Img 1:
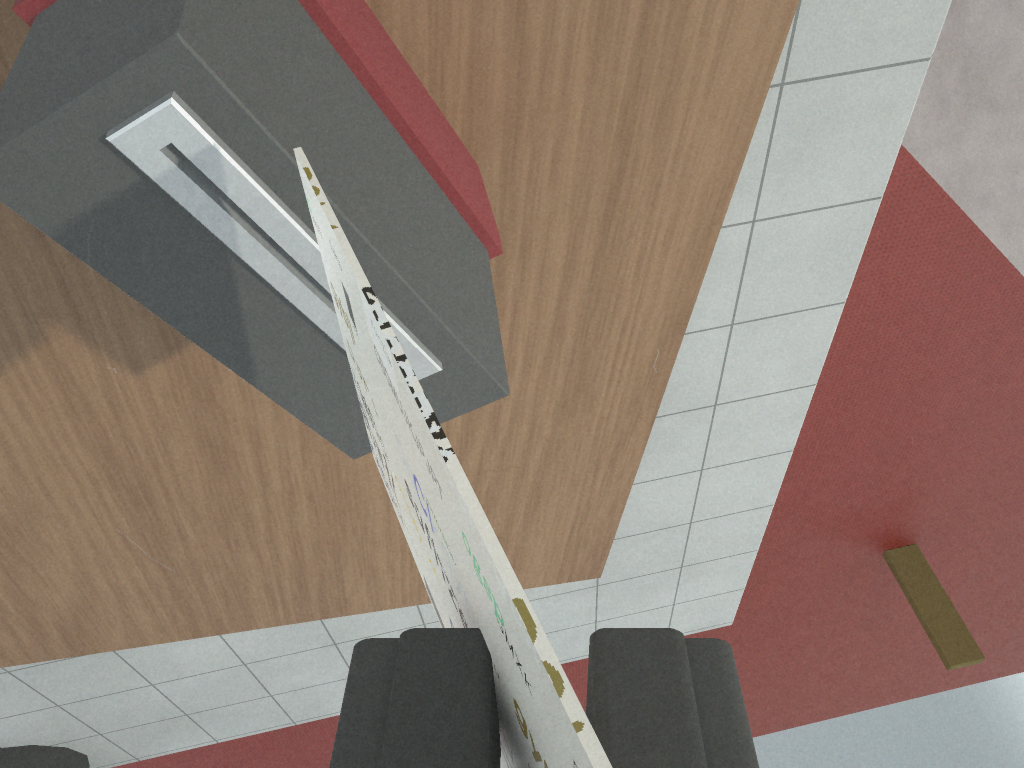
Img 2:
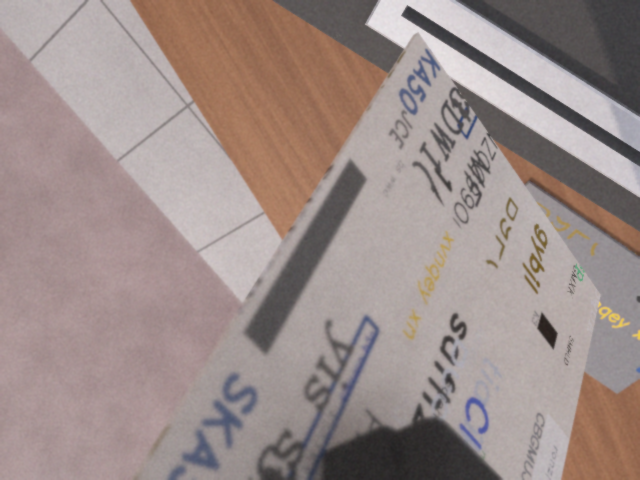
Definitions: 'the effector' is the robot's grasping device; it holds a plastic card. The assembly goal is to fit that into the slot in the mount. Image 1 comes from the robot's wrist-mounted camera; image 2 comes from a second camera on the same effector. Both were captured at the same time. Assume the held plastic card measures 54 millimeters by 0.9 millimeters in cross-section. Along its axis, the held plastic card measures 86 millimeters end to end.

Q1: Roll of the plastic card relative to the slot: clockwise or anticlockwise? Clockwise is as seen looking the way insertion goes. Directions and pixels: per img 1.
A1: Clockwise
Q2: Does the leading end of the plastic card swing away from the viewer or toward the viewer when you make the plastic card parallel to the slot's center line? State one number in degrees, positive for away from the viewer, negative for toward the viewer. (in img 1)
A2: -12
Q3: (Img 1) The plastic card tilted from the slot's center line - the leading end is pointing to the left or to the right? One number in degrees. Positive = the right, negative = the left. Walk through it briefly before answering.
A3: Leading end at (343, 327)
50 mm back along its center line: (471, 626)
If it were straight, that would be at (340, 695)
The difference has a component of 122.6 px to the right
At about 10.24 px/mm, that's 122.6 / 10.24 = 12.0 mm
Its back end leans asin(12.0 / 50) = 14° that way, so its leading end points to the left
Answer: -14
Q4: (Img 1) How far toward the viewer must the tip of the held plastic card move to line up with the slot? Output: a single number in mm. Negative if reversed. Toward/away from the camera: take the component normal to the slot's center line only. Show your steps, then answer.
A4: Img 1: leading end at (343, 327), slot at (303, 276)
Img 2: leading end at (515, 175), slot at (546, 100)
Let g be the gap along the axis, d the offset away from img 1's camera, and s the offset to the right in img 1
s ≈ 5.8 mm
In img 1 it looks 6.6 mm out along the axis: 0.69 g + 0.72 d - 0.02 s = 6.6
In img 2 it looks 11.2 mm out along the axis: 0.31 g - 0.91 d + 0.28 s = 11.2
Solving: g = 15.3 mm, d = -5.3 mm
Answer: -5.3
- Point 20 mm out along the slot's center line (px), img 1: (298, 377)
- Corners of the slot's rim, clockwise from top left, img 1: (161, 151), (173, 144), (406, 366), (397, 371)
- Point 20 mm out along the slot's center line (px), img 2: (544, 145)
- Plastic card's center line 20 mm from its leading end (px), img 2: (481, 267)
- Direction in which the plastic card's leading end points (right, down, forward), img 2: [0.40, -0.68, 0.62]
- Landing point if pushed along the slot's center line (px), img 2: (520, 139)
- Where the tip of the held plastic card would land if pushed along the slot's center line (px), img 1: (343, 252)
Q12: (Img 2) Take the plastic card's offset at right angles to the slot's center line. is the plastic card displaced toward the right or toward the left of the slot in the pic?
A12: toward the left
